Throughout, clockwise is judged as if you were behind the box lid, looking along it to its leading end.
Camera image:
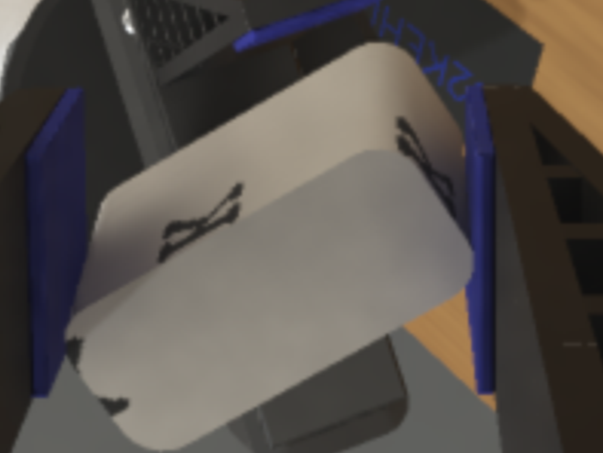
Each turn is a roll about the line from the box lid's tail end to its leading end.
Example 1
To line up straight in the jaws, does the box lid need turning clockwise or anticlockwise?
clockwise
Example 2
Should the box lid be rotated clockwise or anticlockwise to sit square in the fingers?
clockwise
